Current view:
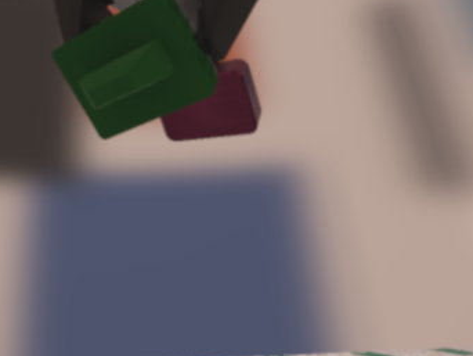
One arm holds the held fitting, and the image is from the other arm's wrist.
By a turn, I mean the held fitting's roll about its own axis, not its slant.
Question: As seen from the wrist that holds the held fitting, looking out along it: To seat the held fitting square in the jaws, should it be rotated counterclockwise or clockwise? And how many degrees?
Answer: counterclockwise, 13 degrees
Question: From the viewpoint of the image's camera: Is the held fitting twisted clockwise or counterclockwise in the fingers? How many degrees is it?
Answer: counterclockwise, 13 degrees
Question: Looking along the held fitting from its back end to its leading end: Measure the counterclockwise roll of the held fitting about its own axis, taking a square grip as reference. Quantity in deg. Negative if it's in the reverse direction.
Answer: -13
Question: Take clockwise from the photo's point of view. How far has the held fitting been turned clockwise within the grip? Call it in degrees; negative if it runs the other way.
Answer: -13
